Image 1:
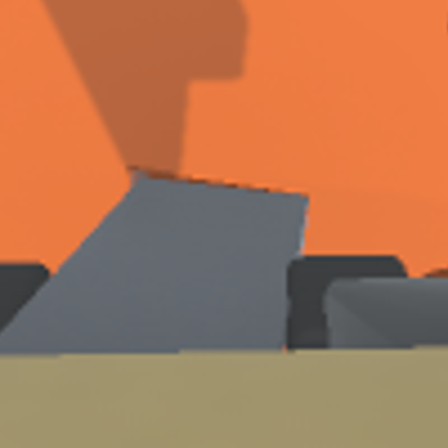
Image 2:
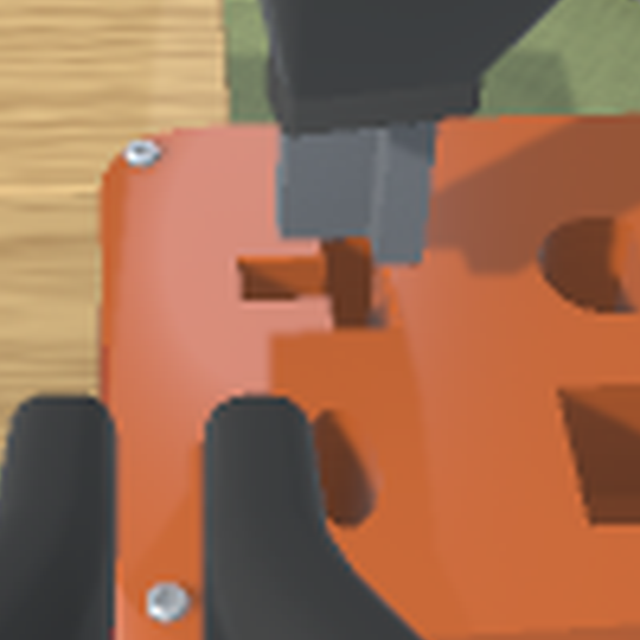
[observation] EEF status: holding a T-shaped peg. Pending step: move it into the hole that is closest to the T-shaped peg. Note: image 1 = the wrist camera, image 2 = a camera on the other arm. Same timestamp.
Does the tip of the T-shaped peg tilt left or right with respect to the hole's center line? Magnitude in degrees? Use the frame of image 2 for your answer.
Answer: 1 deg left

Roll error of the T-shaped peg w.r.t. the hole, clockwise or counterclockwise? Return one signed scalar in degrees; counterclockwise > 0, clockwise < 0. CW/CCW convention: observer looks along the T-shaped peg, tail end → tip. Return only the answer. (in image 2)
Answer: +3

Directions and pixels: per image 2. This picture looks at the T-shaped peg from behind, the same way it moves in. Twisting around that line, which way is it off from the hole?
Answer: Counterclockwise.

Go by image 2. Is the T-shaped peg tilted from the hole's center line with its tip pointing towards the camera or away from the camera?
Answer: towards

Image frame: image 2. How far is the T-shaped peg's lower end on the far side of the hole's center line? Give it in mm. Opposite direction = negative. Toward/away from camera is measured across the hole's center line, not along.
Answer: -0.8

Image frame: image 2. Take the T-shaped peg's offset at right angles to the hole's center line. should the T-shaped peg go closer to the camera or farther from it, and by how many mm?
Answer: farther from the camera, 0.8 mm
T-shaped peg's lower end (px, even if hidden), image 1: [218, 267]
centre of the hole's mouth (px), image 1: [205, 264]
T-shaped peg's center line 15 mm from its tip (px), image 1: [196, 318]
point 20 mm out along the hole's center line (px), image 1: [194, 336]
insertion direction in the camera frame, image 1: [0.02, -0.42, 0.91]
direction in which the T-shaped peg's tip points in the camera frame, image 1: [0.10, -0.38, 0.92]
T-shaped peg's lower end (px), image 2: [343, 227]
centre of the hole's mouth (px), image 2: [314, 276]
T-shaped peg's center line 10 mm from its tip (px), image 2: [349, 156]
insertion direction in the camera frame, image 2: [0.03, 0.70, 0.72]
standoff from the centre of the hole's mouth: 8.8 mm
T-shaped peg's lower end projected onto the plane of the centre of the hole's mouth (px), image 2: [339, 282]
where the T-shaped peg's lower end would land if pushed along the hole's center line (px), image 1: [221, 240]

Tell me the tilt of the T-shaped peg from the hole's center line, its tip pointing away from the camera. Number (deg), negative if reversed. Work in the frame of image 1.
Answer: +1
